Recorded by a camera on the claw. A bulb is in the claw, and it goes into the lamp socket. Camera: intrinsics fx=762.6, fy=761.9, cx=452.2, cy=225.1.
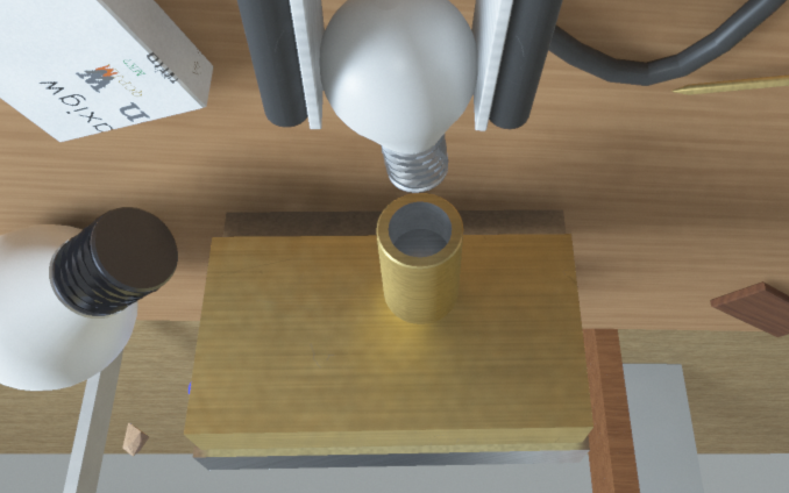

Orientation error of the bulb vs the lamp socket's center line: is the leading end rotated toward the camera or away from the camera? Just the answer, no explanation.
toward
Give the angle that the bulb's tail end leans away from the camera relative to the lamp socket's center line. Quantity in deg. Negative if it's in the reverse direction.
5
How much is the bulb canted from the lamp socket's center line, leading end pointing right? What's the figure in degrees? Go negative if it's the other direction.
6
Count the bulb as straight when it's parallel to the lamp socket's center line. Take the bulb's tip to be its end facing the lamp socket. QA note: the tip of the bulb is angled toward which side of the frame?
Right
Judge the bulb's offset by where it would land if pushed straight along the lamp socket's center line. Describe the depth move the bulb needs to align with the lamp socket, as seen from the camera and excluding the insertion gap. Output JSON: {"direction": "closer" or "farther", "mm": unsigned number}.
{"direction": "closer", "mm": 3.8}
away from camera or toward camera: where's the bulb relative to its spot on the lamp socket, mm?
away from camera, 3.8 mm
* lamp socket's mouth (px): (420, 229)
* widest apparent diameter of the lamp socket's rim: 63 px
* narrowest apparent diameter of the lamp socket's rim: 55 px
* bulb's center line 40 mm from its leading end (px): (392, 30)
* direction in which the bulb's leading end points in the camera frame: [0.08, 0.56, 0.83]
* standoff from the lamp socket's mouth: 20.8 mm
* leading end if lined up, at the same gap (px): (419, 183)
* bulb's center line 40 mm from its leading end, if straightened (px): (415, 44)
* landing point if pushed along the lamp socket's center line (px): (419, 215)
